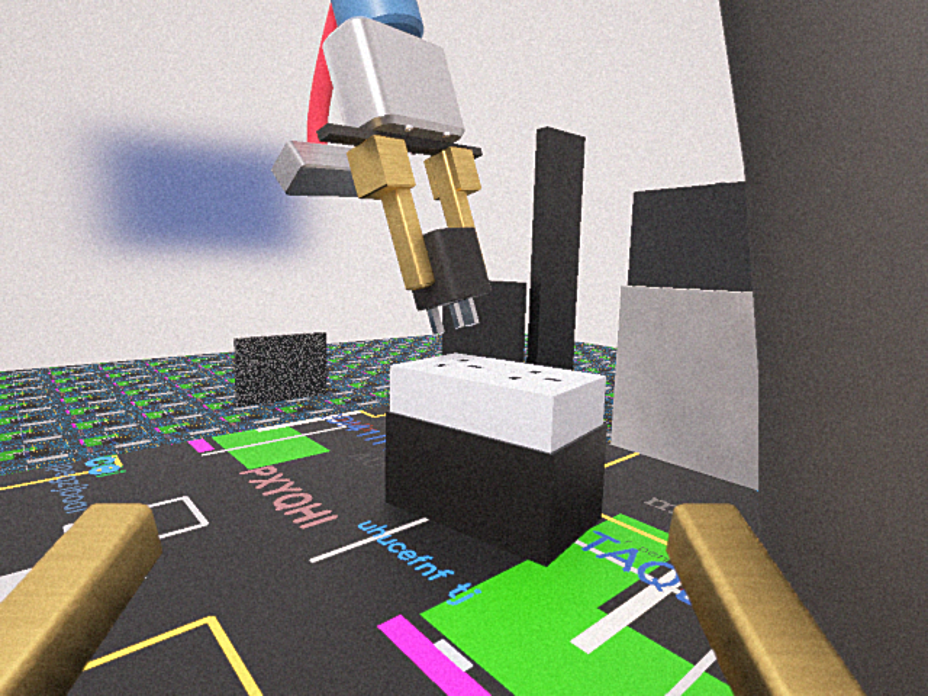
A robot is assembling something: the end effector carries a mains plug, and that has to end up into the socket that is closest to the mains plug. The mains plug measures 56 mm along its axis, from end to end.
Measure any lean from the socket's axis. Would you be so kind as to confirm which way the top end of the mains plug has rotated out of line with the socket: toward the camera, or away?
Away
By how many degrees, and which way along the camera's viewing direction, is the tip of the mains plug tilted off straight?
5° toward the camera
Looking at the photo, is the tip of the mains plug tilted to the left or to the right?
To the right.
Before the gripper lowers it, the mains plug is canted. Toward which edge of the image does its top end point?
Left
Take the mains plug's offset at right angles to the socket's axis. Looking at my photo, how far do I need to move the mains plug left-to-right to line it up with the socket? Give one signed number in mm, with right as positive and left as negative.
+2.4 mm
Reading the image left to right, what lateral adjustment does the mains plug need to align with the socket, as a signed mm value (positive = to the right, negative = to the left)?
+2.4 mm
